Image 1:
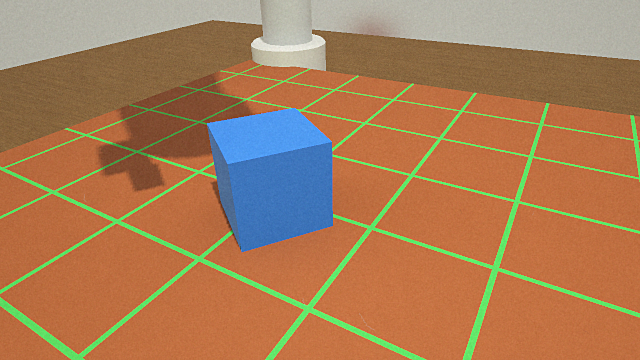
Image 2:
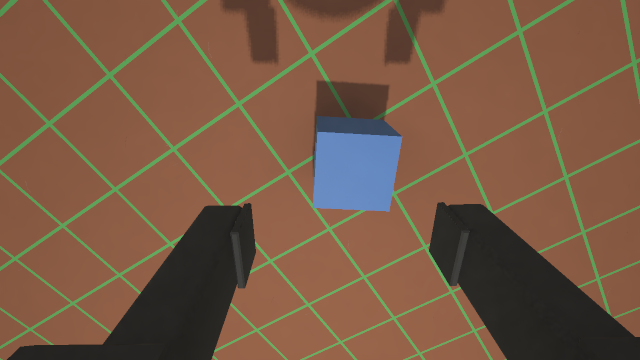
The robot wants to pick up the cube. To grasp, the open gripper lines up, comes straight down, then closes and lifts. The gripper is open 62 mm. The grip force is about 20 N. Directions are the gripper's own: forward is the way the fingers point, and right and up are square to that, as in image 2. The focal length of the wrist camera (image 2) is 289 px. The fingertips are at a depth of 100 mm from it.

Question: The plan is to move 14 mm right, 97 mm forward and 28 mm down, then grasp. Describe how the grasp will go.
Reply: It's held firmly, and lifts cleanly.
